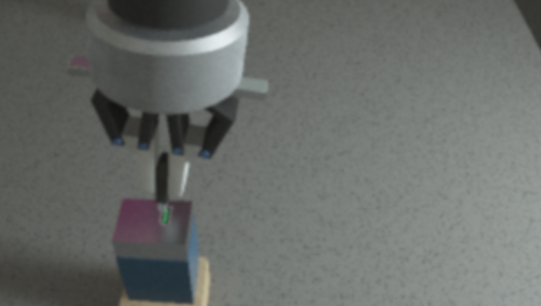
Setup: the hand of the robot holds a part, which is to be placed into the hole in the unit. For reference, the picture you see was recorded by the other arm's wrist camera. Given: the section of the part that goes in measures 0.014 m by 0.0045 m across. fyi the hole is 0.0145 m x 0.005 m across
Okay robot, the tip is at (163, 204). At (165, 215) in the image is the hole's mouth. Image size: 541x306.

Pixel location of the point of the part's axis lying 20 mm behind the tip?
(163, 183)
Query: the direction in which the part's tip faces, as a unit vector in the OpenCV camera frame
[-0.07, 0.69, 0.72]
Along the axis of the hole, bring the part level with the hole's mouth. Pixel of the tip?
(165, 215)
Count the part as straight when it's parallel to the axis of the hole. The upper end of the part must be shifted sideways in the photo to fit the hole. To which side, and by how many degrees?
Left, 6°
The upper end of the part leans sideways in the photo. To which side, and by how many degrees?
Right, 6°
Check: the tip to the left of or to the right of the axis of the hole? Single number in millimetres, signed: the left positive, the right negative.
0.1
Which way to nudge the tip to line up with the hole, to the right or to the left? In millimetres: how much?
0.1 mm right
